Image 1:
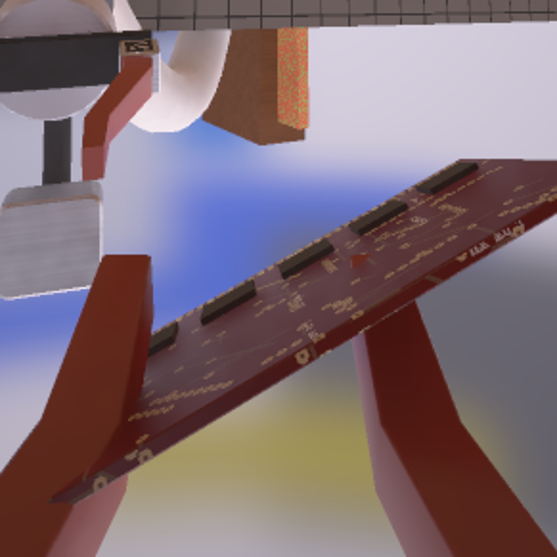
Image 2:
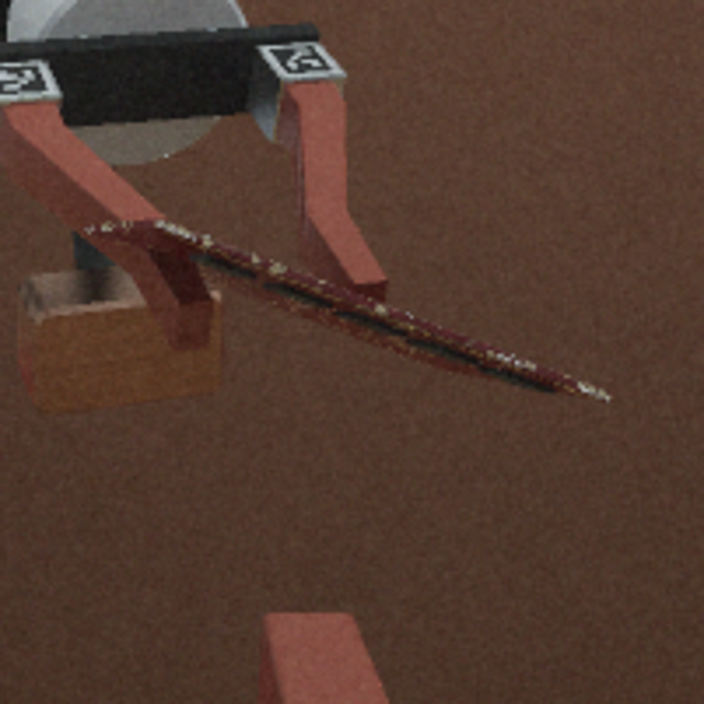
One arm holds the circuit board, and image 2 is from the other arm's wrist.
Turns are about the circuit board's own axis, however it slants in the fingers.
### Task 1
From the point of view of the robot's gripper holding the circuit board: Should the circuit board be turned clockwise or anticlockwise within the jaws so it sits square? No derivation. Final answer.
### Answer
Clockwise
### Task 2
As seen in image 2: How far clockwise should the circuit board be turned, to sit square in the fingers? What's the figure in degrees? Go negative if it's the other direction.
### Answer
-25
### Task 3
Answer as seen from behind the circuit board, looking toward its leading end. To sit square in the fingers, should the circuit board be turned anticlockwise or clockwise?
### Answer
Clockwise
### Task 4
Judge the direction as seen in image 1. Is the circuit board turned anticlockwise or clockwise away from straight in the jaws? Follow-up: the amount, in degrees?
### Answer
25° anticlockwise
